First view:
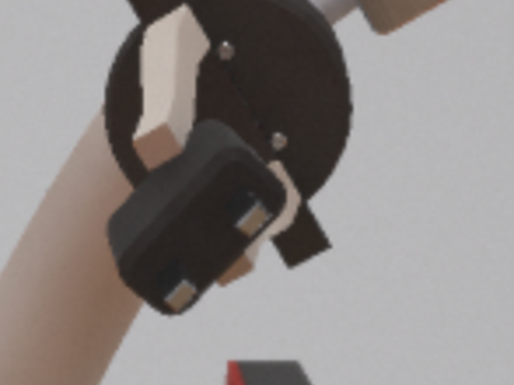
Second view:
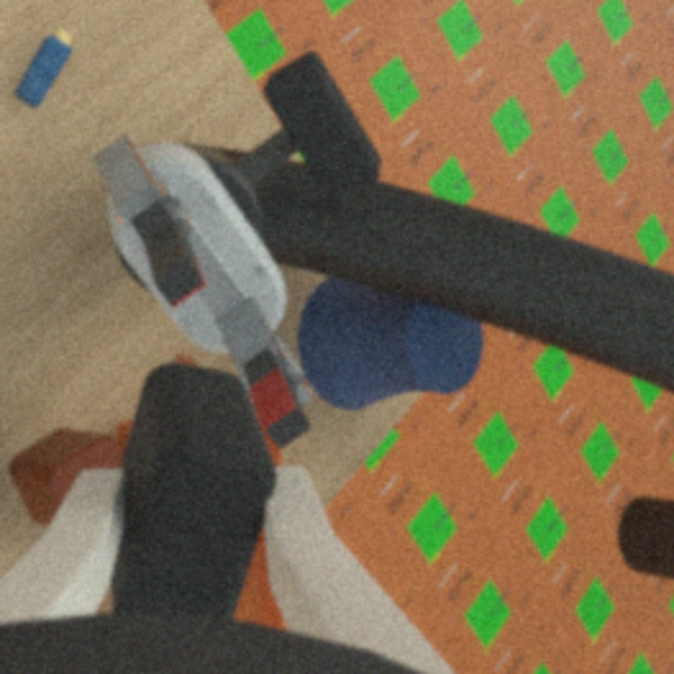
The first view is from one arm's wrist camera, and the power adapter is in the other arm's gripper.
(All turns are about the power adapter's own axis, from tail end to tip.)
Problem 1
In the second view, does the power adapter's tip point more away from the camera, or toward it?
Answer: Away

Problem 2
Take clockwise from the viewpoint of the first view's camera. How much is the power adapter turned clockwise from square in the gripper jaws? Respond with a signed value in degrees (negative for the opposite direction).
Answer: -16

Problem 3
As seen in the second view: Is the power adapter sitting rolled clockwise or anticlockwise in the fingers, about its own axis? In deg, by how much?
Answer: Clockwise, 16°
